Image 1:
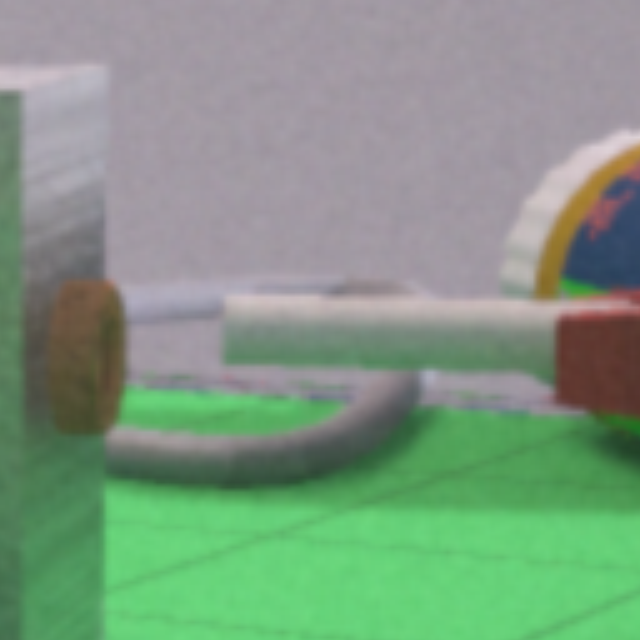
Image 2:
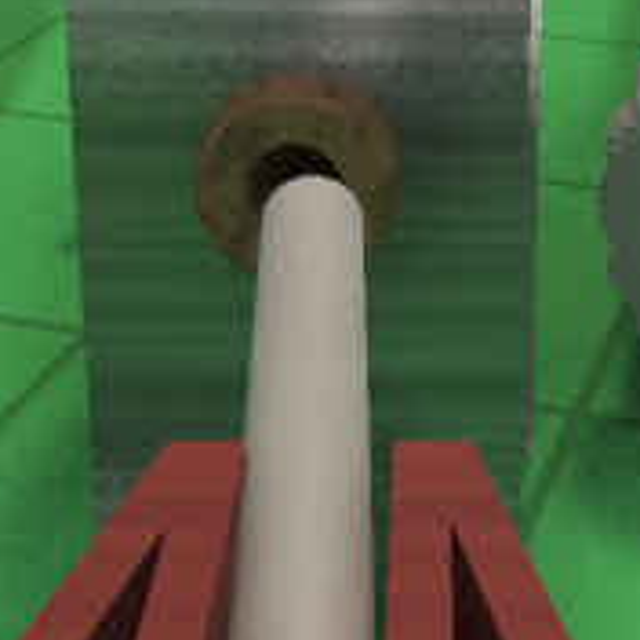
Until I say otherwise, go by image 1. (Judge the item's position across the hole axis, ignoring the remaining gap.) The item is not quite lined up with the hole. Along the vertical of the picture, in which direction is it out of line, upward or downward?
Upward
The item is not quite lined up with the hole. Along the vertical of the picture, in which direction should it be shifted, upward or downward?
Downward
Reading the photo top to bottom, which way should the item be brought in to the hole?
Toward the bottom
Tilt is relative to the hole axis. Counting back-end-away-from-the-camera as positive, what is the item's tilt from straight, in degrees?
4 degrees
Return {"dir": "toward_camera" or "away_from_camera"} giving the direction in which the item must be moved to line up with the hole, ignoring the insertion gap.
{"dir": "toward_camera"}
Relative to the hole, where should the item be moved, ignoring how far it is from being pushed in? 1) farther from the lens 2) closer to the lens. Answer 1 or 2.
2
